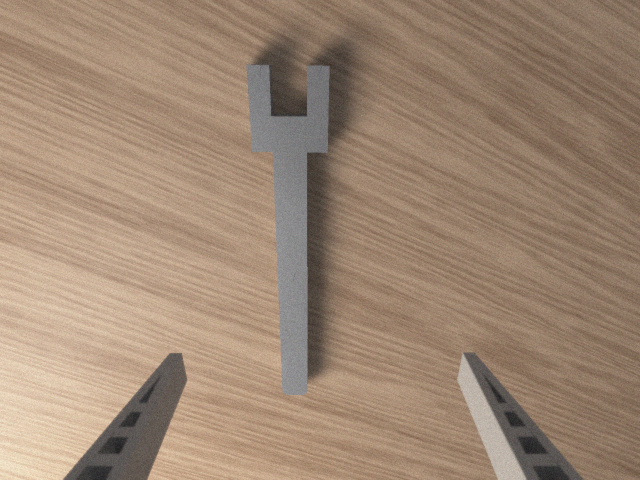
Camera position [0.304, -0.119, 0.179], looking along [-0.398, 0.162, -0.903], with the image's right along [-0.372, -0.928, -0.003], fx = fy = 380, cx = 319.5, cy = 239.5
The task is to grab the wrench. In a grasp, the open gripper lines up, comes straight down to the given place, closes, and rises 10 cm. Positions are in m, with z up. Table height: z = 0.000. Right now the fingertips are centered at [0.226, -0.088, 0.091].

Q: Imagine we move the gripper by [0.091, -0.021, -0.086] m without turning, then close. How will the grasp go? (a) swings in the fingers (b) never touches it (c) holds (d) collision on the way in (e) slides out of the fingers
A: b

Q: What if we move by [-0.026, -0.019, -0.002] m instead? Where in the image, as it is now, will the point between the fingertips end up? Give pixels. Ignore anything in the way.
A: [405, 400]

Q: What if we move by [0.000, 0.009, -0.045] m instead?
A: [302, 293]

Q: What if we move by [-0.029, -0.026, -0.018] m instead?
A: [417, 366]

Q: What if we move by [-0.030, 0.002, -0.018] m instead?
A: [345, 389]

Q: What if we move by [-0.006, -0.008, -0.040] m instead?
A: [345, 299]

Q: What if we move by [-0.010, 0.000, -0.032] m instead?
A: [331, 325]
